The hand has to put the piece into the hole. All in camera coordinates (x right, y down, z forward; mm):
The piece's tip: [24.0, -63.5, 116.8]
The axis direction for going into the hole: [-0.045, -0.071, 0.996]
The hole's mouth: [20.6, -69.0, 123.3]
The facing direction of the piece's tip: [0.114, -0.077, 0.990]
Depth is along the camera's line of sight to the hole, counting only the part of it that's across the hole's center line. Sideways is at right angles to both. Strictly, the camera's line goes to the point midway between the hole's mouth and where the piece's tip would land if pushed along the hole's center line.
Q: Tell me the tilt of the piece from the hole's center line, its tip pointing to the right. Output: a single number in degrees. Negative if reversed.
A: +8
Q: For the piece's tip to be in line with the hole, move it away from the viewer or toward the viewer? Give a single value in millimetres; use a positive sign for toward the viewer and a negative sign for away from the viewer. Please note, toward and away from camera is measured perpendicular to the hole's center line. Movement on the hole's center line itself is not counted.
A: -3.2
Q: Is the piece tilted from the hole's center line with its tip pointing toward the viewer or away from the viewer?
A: away
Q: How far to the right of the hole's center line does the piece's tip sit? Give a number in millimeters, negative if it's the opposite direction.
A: +5.0
